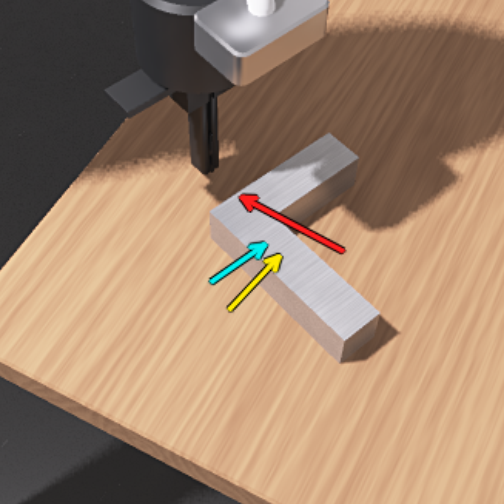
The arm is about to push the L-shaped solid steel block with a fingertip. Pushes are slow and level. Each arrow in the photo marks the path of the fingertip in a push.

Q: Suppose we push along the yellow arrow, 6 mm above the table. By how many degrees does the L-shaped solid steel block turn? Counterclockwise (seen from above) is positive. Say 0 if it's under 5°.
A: 0
